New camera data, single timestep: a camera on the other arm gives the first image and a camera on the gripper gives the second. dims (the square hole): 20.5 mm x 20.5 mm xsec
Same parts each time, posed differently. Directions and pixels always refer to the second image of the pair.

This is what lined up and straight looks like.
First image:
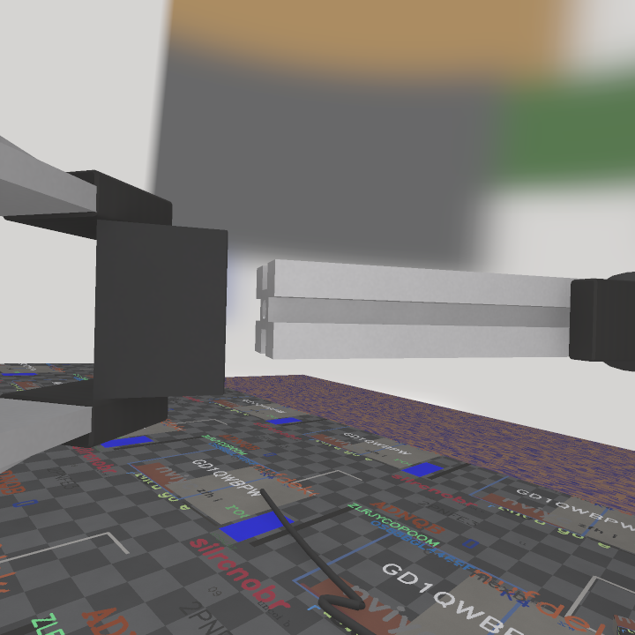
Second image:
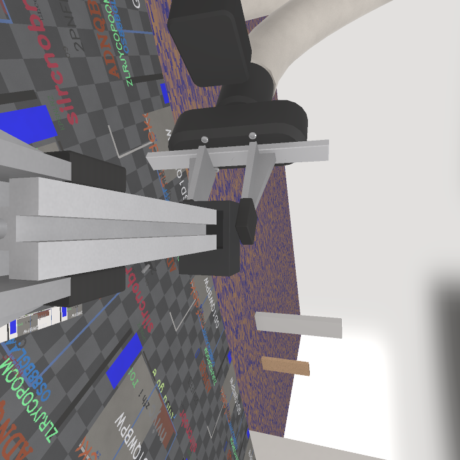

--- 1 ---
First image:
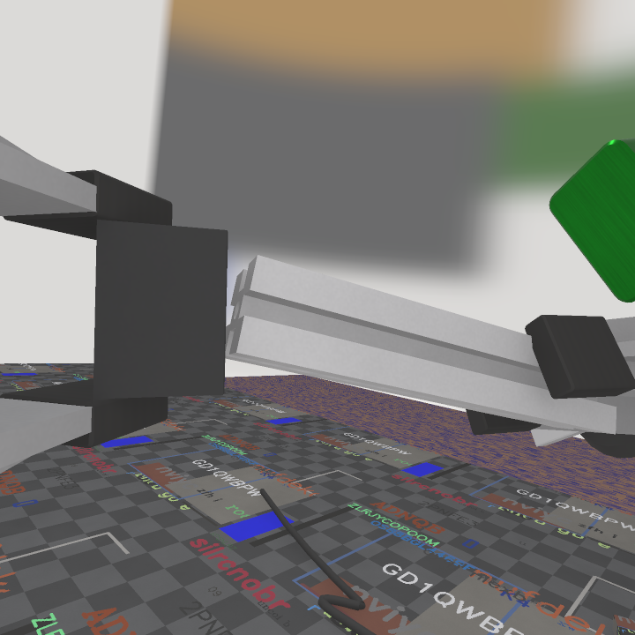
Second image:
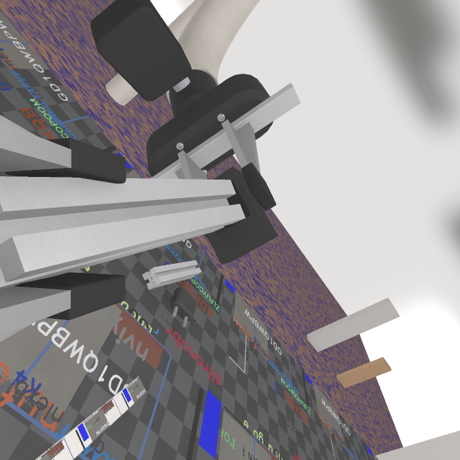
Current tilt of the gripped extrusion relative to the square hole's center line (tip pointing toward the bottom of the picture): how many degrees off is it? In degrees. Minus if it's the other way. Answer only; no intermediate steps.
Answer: -10

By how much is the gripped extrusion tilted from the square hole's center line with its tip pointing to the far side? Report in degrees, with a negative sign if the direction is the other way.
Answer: -8

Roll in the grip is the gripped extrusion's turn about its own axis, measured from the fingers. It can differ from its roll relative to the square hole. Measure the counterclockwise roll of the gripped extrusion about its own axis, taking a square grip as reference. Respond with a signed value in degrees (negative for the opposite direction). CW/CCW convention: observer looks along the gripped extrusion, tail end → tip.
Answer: 20

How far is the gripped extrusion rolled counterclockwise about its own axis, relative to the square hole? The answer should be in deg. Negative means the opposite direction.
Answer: -9
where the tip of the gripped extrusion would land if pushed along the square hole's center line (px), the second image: [223, 207]

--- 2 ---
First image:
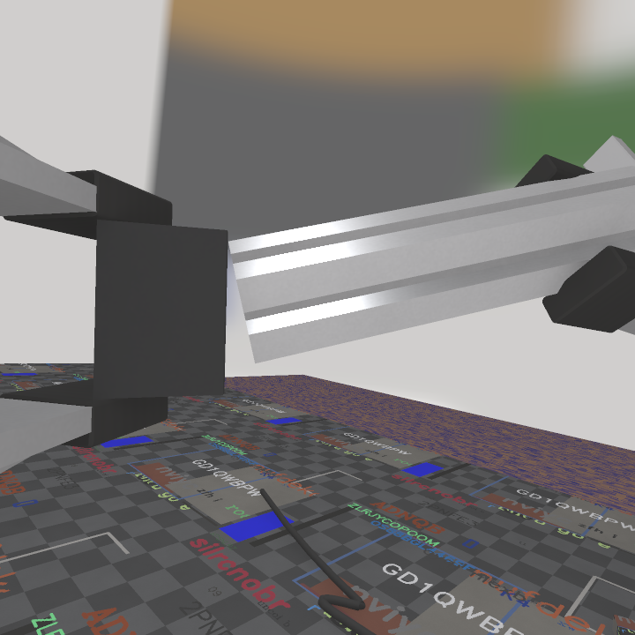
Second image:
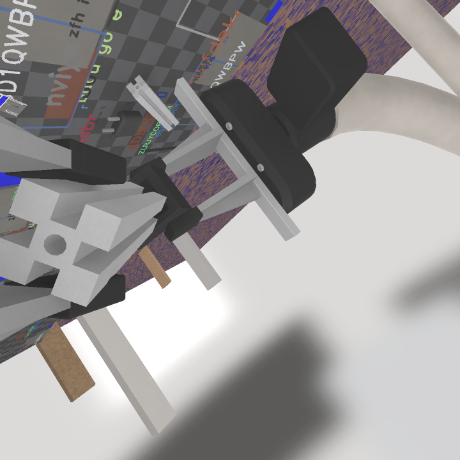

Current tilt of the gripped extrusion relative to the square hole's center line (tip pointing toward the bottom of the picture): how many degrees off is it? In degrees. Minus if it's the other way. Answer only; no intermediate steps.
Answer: -4

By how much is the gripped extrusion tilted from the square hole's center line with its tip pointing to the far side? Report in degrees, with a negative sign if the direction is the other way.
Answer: 16

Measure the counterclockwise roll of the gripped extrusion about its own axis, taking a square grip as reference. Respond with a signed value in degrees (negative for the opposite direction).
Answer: -23

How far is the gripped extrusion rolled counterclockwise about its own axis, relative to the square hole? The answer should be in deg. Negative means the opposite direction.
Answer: 29
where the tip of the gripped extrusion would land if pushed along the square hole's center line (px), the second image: [145, 207]

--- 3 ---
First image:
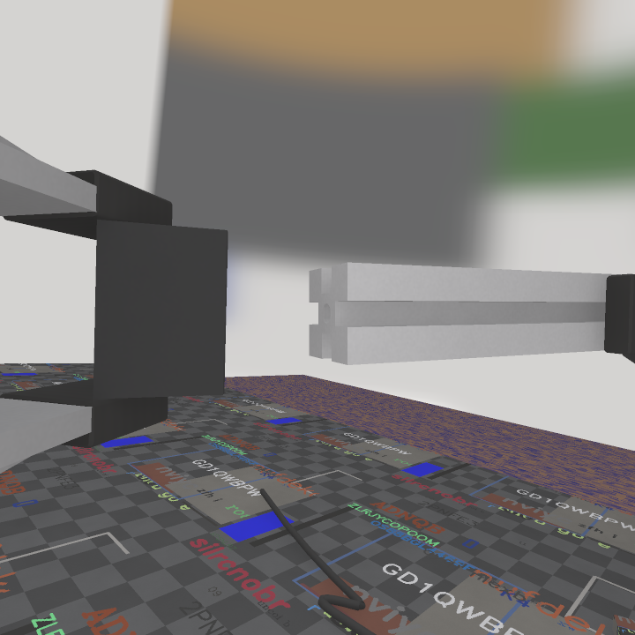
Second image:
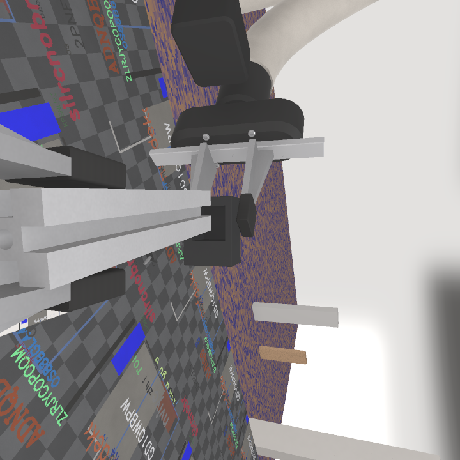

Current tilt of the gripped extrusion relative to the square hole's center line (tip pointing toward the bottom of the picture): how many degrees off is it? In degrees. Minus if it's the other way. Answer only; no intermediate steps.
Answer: -5

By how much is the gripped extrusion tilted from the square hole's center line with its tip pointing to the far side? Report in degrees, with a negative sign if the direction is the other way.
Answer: 2

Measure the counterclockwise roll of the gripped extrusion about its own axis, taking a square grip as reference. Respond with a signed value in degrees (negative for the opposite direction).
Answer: 0

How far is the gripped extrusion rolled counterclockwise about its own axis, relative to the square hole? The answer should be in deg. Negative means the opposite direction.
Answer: 0
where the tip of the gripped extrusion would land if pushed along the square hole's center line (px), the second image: [207, 211]
